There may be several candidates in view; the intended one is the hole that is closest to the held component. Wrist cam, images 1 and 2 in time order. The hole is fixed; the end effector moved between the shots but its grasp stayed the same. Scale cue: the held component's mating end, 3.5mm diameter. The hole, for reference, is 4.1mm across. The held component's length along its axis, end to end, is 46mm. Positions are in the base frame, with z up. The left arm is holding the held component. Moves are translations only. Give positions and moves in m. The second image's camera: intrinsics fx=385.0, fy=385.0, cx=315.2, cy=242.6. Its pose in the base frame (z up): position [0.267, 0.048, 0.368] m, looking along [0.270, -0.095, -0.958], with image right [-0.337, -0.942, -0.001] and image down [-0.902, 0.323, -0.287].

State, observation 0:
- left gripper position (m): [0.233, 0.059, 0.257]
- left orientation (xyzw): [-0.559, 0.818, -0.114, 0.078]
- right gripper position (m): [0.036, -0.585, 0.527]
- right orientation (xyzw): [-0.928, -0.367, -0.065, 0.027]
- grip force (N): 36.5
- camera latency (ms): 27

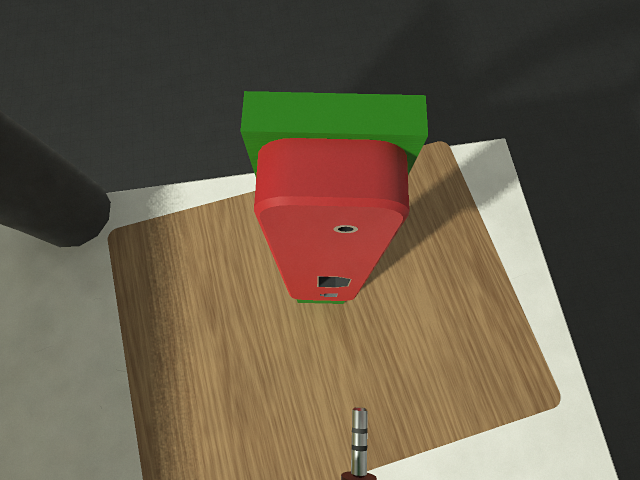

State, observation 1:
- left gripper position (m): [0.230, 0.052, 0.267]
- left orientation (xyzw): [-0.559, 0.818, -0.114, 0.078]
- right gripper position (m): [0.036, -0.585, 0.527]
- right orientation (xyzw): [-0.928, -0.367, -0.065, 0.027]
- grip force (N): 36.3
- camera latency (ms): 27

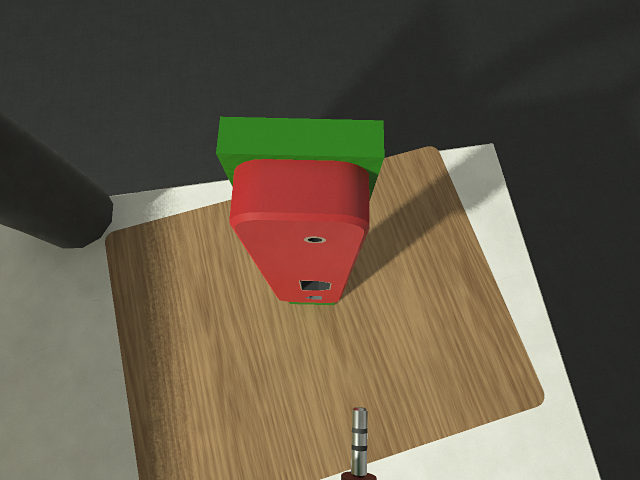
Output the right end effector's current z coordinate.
0.527 m
